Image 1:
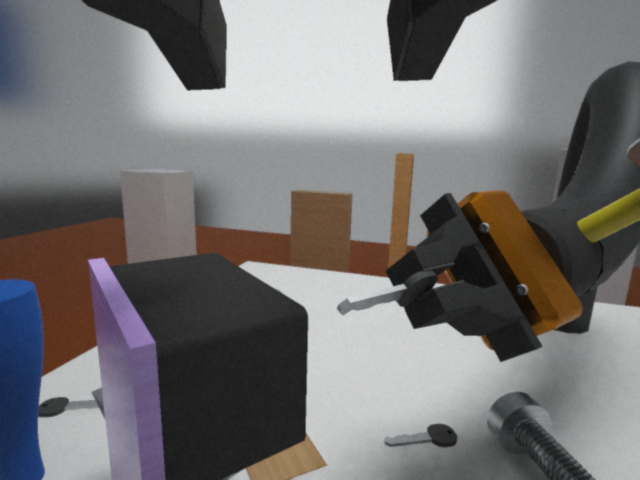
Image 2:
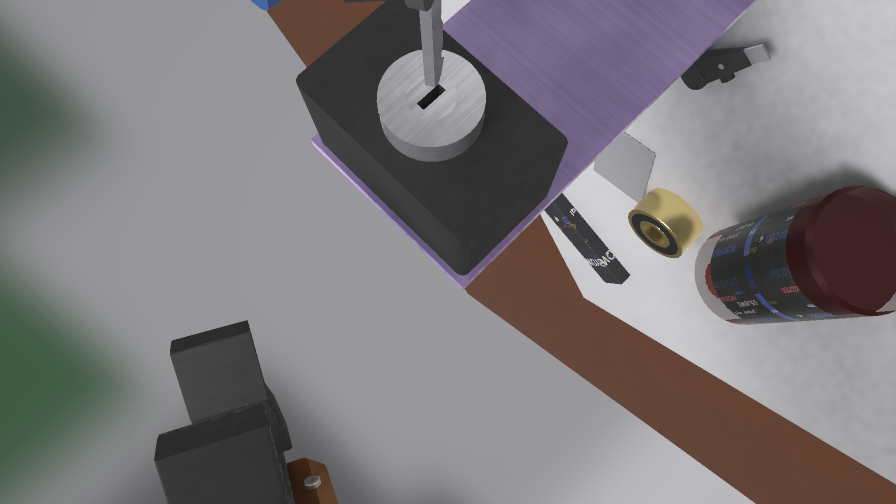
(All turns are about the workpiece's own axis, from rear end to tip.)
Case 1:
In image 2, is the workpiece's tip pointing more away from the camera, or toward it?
away
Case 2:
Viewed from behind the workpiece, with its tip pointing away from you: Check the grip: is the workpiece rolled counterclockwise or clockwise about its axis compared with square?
clockwise
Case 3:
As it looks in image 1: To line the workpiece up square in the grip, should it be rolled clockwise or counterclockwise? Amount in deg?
18° clockwise
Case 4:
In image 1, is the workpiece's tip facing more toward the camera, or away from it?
toward
